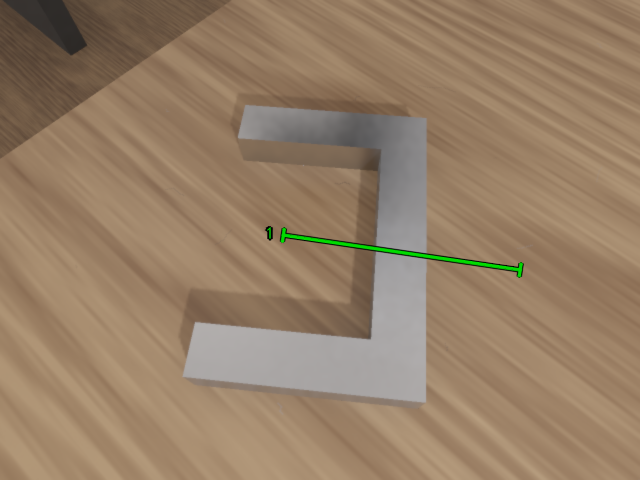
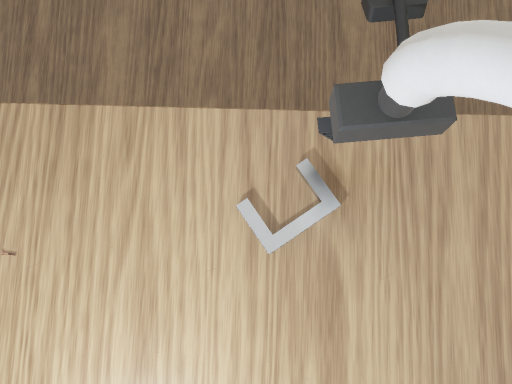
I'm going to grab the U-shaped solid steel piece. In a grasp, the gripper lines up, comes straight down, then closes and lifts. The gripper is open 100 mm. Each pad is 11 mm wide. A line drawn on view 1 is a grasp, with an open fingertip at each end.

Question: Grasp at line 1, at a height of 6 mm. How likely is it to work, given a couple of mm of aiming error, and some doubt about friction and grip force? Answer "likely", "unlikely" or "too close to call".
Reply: likely
